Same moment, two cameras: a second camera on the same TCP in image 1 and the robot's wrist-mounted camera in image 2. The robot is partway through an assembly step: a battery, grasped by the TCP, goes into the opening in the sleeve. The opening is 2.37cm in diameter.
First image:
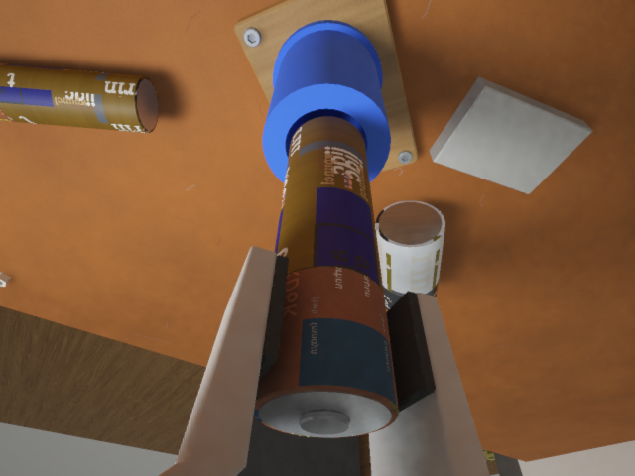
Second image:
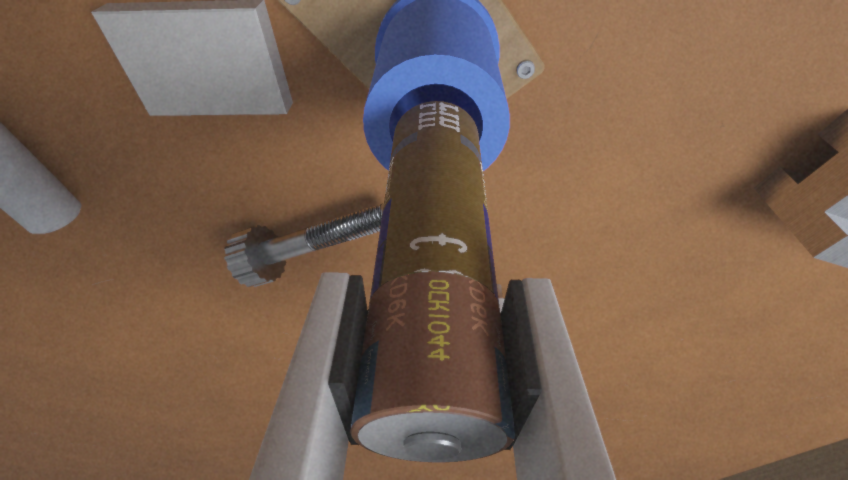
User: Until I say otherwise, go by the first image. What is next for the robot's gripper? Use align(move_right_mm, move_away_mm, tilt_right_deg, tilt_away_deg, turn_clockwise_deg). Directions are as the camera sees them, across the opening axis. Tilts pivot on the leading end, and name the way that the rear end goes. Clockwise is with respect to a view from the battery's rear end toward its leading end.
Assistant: align(-0.3, 1.0, 0, 0, 0)
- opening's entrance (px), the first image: (326, 147)
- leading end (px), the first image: (327, 150)
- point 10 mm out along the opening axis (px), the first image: (325, 168)
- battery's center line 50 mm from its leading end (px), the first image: (325, 300)
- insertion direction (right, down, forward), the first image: [0.03, -0.72, 0.70]
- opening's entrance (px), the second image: (435, 129)
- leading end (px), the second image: (436, 140)
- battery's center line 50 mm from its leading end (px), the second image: (433, 309)
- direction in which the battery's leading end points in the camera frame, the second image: [0.03, -0.72, 0.69]
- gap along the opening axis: 0.003 m
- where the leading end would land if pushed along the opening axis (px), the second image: (436, 133)
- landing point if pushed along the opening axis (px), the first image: (327, 144)
